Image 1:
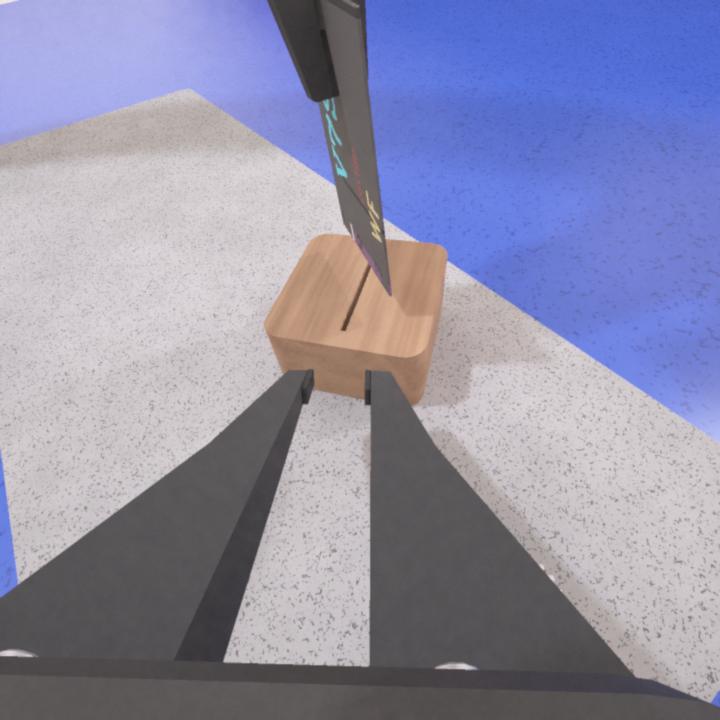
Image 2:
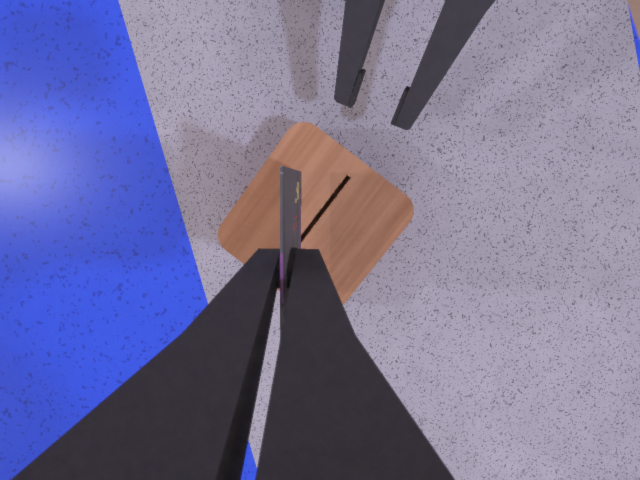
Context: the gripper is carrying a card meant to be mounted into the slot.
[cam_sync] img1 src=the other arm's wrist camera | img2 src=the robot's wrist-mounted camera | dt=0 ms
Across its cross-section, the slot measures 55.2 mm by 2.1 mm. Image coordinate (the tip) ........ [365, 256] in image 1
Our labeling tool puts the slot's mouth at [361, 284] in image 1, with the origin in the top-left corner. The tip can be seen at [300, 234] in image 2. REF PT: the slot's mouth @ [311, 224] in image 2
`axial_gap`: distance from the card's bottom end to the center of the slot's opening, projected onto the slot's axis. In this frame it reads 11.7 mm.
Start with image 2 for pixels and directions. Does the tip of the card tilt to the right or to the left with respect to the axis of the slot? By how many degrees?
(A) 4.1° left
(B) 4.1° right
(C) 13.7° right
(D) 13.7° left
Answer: A
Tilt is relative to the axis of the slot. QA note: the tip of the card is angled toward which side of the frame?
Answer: Left
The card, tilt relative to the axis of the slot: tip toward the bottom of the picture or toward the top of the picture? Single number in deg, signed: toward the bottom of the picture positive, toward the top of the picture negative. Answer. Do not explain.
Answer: +0.8
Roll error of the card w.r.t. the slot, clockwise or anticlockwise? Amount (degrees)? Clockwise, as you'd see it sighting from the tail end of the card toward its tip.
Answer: anticlockwise, 36.6°
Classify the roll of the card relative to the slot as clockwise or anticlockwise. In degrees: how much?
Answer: anticlockwise, 36.6°
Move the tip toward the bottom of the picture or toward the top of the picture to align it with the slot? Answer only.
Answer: up
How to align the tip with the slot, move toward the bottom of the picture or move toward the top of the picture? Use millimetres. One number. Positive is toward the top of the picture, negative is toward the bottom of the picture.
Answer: +2.9
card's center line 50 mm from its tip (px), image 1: [344, 134]
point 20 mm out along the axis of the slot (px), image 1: [357, 246]
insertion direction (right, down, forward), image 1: [0.08, 0.61, 0.78]
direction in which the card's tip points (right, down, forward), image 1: [0.14, 0.58, 0.80]
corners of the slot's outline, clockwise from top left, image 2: [346, 175], [350, 178], [278, 272], [275, 269]
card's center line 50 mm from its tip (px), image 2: [292, 253]
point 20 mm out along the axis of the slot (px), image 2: [307, 230]
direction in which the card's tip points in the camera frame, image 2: [0.03, -0.13, 0.99]
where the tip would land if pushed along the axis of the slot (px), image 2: [303, 230]
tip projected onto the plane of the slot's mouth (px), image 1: [367, 278]
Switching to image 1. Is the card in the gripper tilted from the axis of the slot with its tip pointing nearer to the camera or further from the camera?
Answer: further
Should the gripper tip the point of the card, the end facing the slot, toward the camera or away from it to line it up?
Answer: Toward the camera
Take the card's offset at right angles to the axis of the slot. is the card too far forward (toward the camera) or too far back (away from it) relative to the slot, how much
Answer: too far back, 4.0 mm
